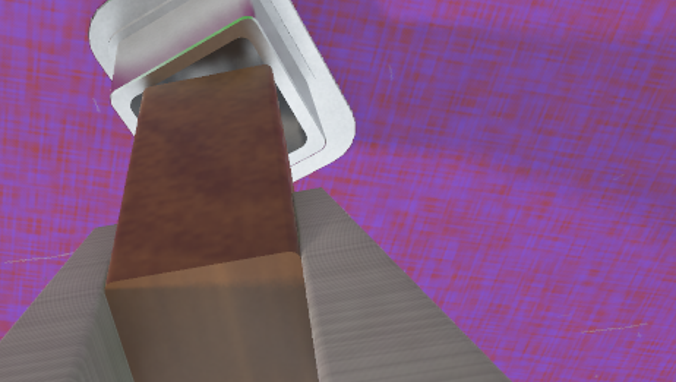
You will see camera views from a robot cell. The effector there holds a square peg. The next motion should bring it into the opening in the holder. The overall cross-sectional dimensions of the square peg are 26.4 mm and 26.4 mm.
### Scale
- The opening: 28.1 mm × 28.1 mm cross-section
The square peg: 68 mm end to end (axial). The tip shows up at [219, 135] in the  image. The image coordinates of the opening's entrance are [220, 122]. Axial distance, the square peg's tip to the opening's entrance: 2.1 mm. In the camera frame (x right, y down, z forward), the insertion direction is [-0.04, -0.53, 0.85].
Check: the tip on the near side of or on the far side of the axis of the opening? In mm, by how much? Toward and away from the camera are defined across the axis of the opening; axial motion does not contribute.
1.8 mm to the far side
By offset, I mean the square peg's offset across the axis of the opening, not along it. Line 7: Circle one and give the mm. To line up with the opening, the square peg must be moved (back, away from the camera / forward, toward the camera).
Forward, toward the camera, 1.8 mm
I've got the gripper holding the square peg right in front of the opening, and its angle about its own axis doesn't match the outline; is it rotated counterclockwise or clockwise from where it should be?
It's rotated 19° clockwise from where it should be.
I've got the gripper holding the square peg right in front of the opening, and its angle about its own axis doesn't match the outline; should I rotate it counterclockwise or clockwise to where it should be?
Rotate it 19° counterclockwise.
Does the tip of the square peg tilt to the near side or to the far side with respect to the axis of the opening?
Far side
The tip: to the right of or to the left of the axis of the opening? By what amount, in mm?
0.5 mm left
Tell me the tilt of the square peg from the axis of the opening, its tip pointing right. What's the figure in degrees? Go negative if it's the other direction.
2
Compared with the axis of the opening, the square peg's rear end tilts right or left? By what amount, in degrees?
2° left
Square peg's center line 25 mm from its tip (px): [219, 193]
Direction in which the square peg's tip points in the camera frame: [0.00, -0.50, 0.86]
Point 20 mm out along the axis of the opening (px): [225, 169]
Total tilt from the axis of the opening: 3°
